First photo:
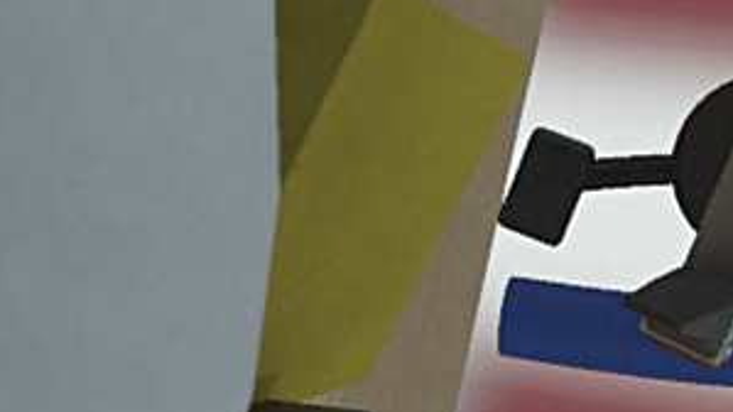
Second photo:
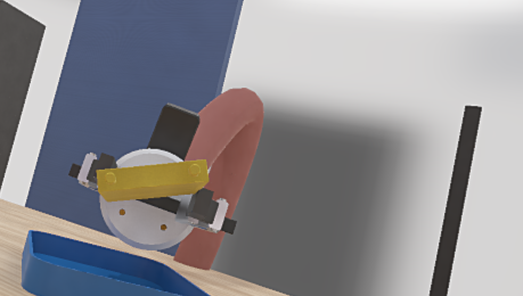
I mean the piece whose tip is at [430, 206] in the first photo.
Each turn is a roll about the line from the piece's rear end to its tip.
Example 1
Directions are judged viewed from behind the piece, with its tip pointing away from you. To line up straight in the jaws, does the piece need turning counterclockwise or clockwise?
counterclockwise

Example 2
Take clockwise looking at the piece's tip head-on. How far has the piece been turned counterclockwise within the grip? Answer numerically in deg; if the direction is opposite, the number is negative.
25

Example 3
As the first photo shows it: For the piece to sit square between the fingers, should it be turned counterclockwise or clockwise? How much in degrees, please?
counterclockwise, 25°
